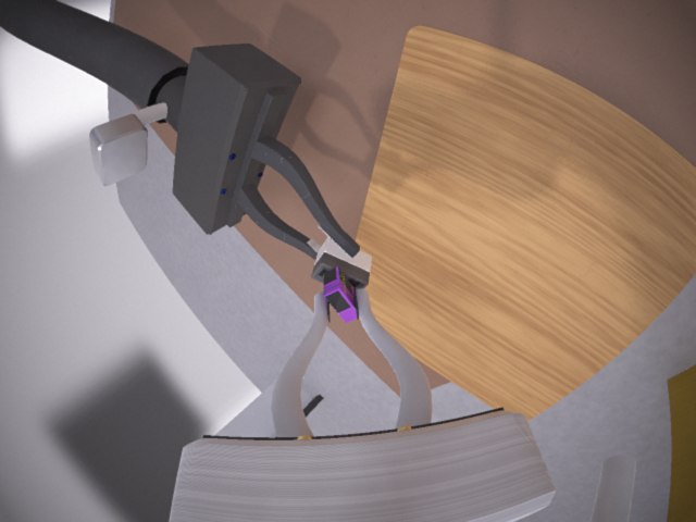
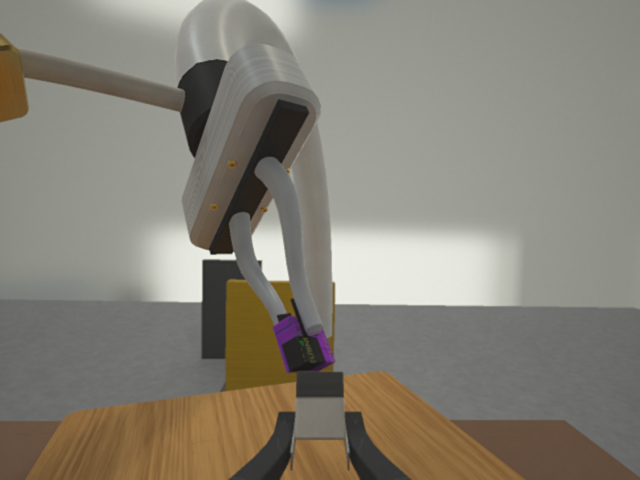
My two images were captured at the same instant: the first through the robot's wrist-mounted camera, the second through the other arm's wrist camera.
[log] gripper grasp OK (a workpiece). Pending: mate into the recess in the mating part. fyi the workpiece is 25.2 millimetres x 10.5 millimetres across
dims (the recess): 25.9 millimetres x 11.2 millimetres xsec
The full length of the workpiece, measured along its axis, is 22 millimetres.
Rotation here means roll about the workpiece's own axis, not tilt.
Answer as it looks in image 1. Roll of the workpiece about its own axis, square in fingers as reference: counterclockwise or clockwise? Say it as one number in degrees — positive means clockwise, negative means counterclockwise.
-25.9
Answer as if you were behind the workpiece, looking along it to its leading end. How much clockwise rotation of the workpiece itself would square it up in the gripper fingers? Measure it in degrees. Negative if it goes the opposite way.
+25.9
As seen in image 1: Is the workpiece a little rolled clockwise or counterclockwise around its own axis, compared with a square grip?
counterclockwise
